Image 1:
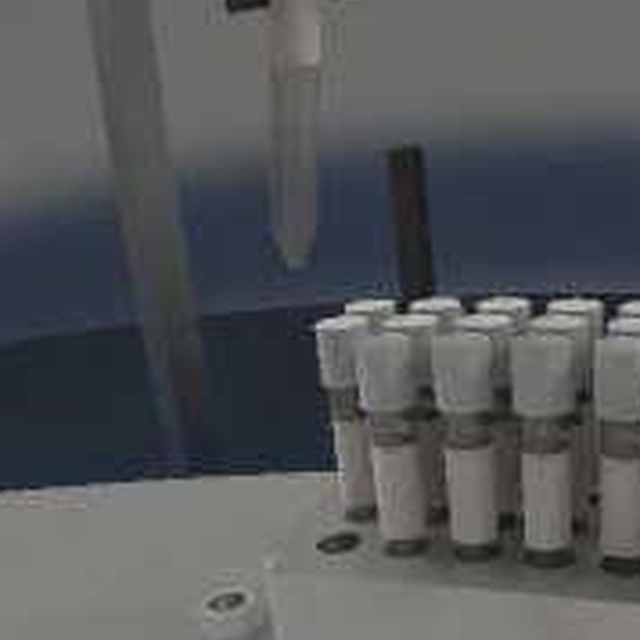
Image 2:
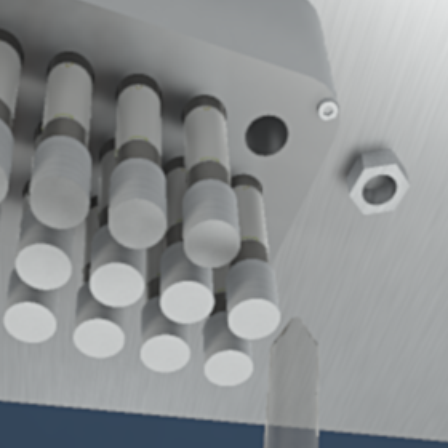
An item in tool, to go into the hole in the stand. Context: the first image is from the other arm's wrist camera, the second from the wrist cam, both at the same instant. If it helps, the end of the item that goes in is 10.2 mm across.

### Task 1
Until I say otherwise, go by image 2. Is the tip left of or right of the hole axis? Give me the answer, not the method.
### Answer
Right
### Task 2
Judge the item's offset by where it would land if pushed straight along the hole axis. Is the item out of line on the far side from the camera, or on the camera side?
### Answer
On the far side from the camera, 2.3 mm.
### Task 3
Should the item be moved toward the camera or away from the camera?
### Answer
toward the camera
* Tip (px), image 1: [294, 268]
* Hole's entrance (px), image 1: [339, 543]
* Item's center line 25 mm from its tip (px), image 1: [293, 154]
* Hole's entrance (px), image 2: [266, 136]
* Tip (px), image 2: [295, 321]
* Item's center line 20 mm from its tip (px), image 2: [293, 389]
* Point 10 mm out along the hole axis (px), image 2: [269, 159]
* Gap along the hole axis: 65.5 mm
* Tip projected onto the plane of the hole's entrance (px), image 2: [272, 143]
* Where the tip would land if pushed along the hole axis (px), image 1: [333, 540]
